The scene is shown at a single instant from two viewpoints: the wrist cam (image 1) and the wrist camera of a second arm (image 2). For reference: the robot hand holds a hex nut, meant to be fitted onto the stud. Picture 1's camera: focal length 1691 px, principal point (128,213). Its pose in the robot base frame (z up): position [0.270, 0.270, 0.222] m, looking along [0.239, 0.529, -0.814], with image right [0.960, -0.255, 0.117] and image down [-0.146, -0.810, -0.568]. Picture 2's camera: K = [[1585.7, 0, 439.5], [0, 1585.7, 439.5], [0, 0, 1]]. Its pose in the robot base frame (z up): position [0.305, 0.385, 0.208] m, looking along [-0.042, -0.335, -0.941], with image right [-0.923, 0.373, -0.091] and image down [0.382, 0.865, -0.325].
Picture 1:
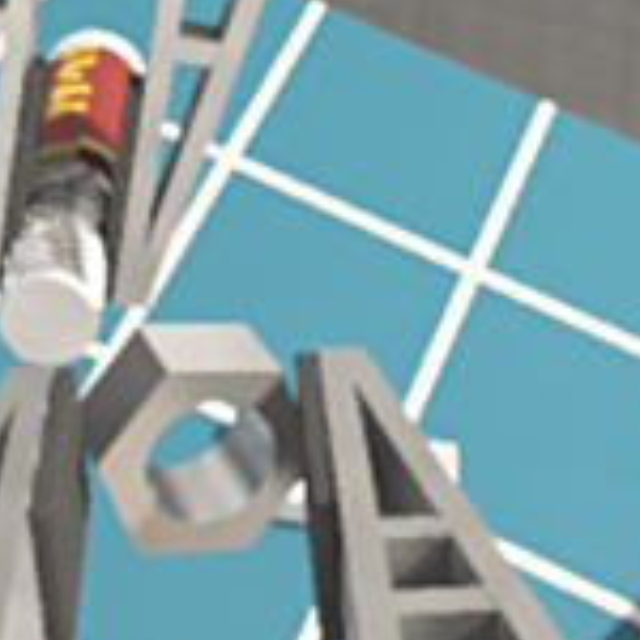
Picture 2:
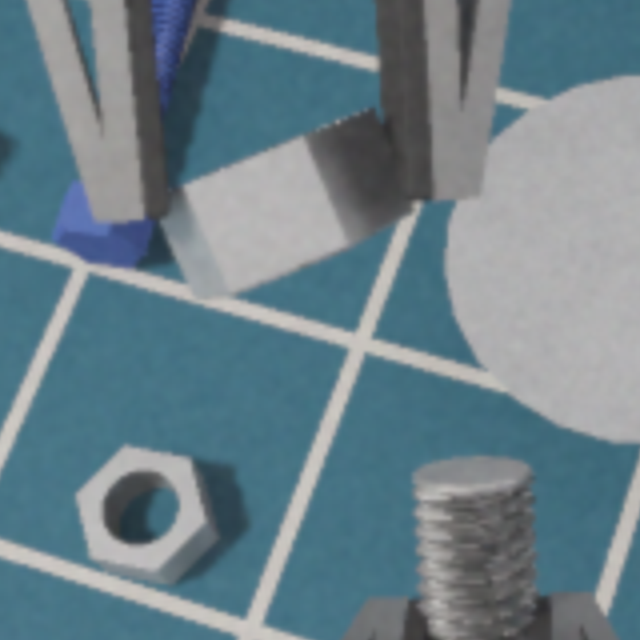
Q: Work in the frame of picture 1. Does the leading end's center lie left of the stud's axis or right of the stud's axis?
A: right
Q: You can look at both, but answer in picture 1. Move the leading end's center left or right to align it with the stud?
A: left
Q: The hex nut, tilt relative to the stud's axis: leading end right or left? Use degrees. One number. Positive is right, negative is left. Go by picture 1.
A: -19
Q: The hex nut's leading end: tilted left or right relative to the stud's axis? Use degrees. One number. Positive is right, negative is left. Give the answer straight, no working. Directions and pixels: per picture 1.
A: -19
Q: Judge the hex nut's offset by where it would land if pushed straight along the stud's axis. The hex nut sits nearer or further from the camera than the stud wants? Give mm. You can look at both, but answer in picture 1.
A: Nearer, 2.0 mm.
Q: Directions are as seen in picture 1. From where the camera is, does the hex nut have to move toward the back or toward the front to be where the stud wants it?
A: back
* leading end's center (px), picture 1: (175,409)
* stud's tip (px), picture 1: (46,320)
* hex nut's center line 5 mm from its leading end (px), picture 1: (195,440)
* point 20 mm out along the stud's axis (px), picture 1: (25,427)
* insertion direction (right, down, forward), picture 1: [0.04, -0.38, 0.93]
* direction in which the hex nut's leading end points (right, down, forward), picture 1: [-0.29, -0.39, 0.88]
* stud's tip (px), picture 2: (472,470)
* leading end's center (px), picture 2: (305,257)
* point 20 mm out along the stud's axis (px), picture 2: (460,219)
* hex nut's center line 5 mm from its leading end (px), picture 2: (279,196)
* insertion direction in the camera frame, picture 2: [0.05, 0.97, 0.23]
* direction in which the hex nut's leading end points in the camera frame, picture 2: [0.38, 0.90, 0.21]
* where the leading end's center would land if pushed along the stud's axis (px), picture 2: (321,483)
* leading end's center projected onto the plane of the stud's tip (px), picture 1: (178,315)
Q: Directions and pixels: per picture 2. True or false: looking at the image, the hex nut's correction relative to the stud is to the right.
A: True
